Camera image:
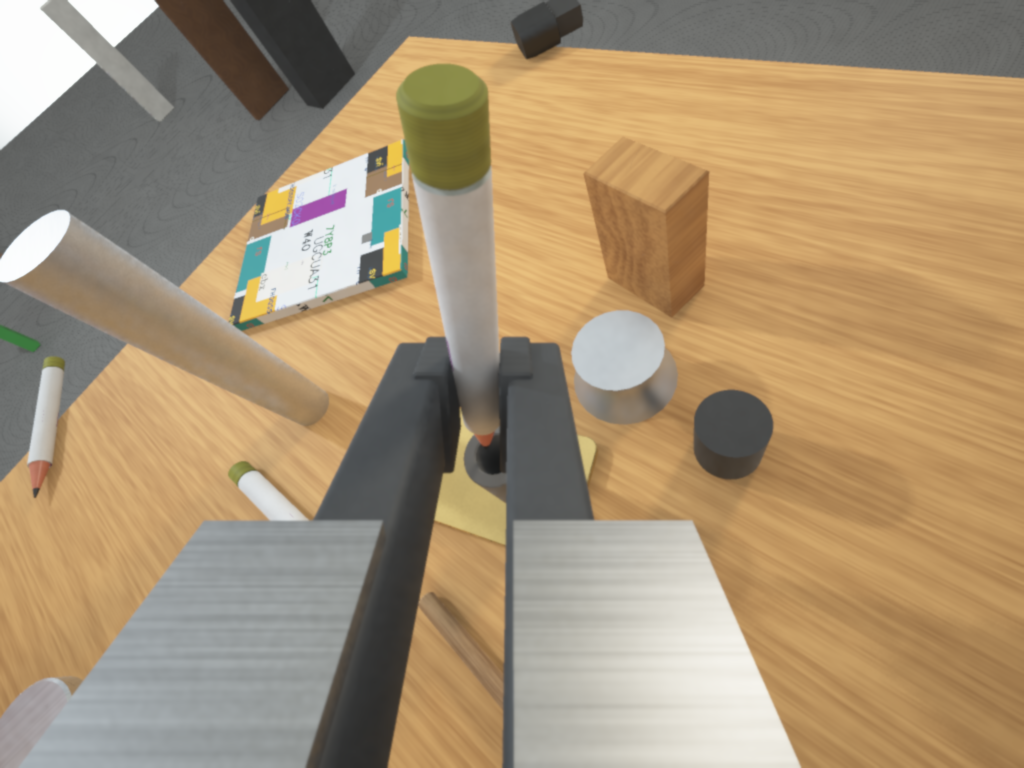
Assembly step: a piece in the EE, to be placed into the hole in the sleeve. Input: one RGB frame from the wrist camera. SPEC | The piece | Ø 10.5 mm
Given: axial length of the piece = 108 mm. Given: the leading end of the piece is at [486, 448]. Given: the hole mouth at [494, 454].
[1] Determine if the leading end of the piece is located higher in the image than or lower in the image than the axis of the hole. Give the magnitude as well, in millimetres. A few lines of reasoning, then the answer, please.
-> Leading end at [486, 448], hole at [494, 454]
Gap along the axis ≈ 1.2 mm
Pushed straight in, it lands at [487, 449]
Its miss has a component of 5.5 px toward the top of the picture
Scale that way ≈ 3.09 px/mm
Offset = 5.5 / 3.09 = 1.8 mm
Answer: Higher, 1.8 mm
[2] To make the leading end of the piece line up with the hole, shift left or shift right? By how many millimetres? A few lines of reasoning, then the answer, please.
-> Leading end at [486, 448], hole at [494, 454]
Gap along the axis ≈ 1.2 mm
Pushed straight in, it lands at [487, 449]
Its miss has a component of 6.8 px left
Scale that way ≈ 3.05 px/mm
Offset = 6.8 / 3.05 = 2.2 mm
Answer: Right, 2.2 mm
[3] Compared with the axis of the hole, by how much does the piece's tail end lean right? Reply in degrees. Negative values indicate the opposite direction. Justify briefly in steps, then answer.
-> Leading end at [486, 448]
50 mm back along its center line: [475, 360]
If it were straight, that would be at [403, 375]
The difference has a component of 66.5 px right
At about 4.21 px/mm, that's 66.5 / 4.21 = 15.8 mm
Its tail end leans asin(15.8 / 50) = 18° that way, so its leading end points left
Answer: 18
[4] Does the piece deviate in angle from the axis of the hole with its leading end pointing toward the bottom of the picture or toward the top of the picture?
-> Down
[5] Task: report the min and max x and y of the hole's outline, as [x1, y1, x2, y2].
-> [475, 434, 513, 474]
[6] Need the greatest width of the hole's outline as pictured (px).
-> 42 px
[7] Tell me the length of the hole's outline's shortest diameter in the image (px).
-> 36 px
